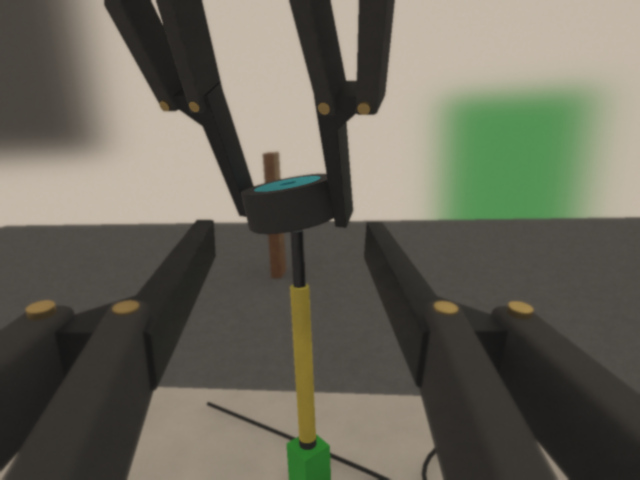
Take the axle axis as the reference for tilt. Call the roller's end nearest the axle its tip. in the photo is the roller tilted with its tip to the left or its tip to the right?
right
